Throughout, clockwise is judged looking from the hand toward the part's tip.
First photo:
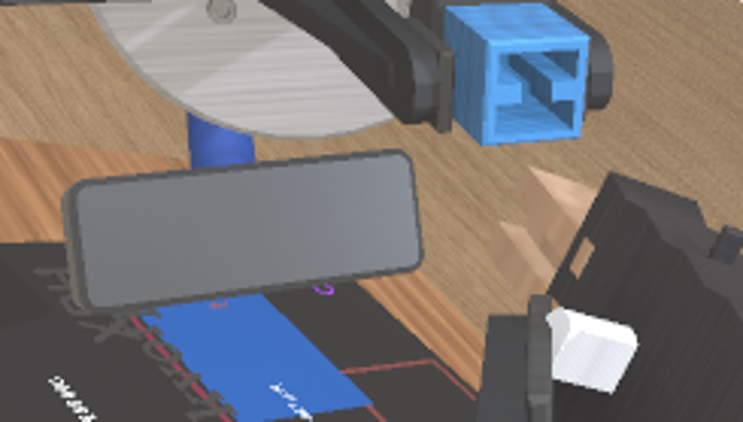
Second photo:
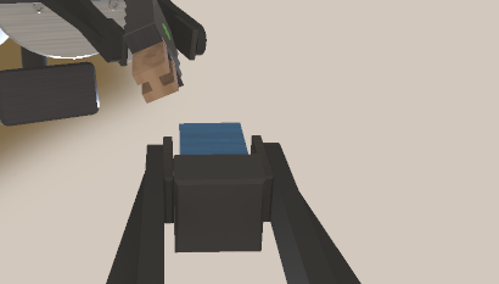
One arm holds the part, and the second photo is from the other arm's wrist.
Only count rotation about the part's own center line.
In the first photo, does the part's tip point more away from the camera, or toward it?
away

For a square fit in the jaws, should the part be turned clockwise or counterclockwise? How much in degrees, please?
29.4° counterclockwise

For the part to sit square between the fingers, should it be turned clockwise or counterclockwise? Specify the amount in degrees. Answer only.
29.4° counterclockwise
